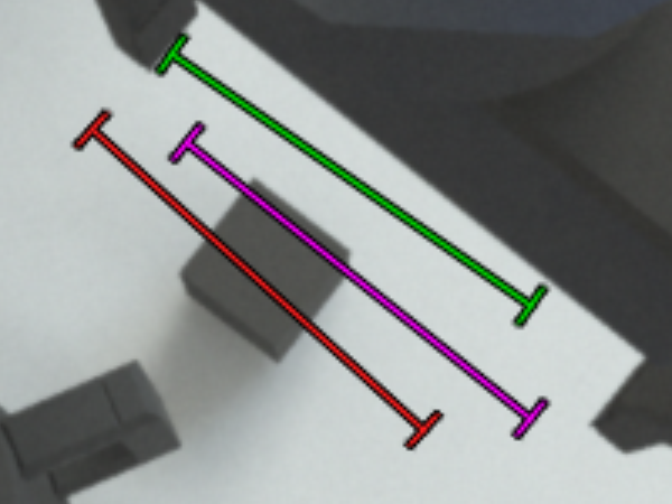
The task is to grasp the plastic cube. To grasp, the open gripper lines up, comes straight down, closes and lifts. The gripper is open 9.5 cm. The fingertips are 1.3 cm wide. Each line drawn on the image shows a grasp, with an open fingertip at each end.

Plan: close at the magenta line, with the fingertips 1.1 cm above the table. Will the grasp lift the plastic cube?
Yes.
